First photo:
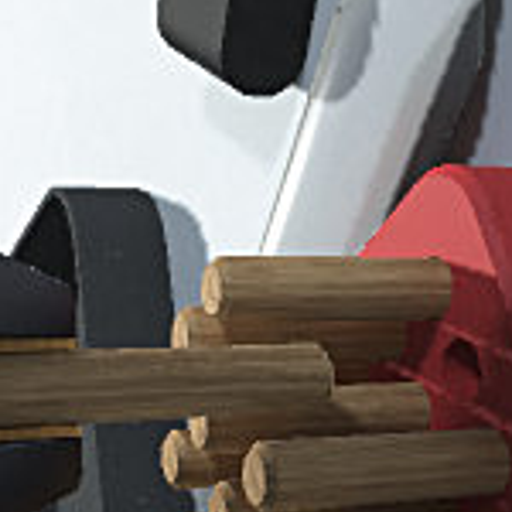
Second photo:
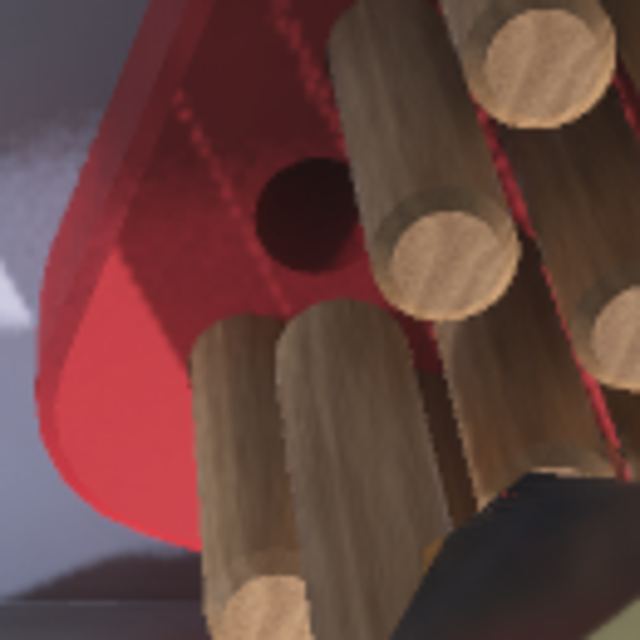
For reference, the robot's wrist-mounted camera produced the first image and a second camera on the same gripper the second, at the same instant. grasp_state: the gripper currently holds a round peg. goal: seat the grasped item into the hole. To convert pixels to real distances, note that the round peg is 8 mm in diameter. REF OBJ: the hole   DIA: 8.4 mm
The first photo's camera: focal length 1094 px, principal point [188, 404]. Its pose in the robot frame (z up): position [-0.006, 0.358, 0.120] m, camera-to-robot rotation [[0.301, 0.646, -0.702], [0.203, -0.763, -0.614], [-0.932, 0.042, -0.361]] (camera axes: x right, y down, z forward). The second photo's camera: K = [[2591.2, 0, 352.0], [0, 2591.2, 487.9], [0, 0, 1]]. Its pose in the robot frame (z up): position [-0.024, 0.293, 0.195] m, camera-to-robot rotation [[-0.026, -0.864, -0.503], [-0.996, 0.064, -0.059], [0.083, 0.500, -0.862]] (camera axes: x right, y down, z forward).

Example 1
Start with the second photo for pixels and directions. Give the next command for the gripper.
It's lined up and straight, so slide it straight in.
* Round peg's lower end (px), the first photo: [322, 376]
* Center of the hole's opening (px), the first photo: [460, 372]
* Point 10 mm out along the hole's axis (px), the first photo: [390, 374]
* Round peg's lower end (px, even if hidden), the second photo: [340, 351]
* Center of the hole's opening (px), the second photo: [317, 216]
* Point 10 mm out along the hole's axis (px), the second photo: [329, 282]
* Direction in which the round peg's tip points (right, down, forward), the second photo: [-0.09, -0.50, 0.86]
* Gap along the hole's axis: 19 mm
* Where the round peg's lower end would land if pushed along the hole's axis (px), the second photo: [317, 217]
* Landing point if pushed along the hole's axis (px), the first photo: [460, 371]
